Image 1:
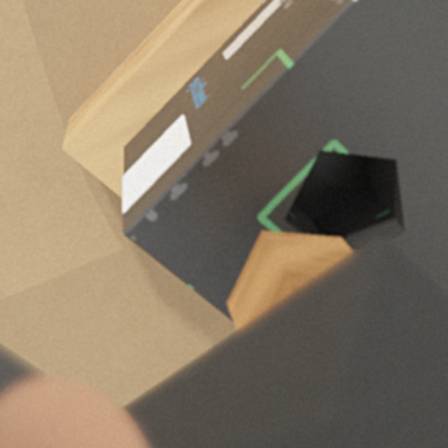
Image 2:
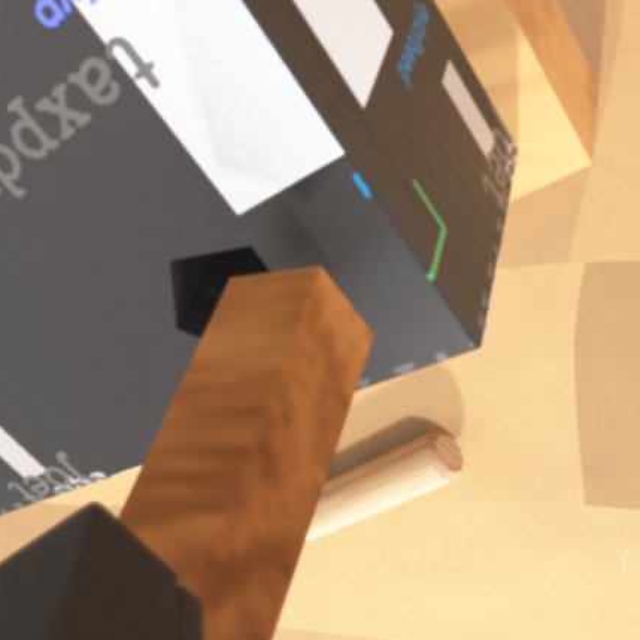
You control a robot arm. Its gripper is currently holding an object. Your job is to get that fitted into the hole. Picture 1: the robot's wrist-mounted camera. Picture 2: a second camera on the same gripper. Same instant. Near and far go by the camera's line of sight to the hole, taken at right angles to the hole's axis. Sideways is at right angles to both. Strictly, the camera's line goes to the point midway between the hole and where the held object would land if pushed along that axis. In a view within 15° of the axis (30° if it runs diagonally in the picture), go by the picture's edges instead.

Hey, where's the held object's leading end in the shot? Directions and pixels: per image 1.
(294, 287)

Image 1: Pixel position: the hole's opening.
(349, 206)

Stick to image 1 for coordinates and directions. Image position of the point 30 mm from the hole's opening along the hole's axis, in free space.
(427, 323)

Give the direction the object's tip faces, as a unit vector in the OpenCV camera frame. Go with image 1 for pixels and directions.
[-0.28, -0.29, 0.91]

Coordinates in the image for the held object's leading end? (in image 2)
(293, 322)

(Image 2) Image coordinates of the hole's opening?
(229, 302)

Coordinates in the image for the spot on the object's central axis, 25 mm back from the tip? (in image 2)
(202, 549)

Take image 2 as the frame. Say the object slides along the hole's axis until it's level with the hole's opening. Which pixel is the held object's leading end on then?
(312, 272)

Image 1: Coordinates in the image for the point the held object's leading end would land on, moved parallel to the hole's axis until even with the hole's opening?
(283, 261)

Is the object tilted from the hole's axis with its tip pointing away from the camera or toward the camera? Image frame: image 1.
Away

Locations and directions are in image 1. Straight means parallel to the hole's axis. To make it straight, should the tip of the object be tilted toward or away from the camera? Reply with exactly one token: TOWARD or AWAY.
TOWARD

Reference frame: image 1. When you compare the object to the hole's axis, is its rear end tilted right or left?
Right

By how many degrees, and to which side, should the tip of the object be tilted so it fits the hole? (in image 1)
3° to the right

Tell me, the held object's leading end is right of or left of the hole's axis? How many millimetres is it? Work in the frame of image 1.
Left, 9 mm

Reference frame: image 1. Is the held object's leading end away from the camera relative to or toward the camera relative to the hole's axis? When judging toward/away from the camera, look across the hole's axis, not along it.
Away
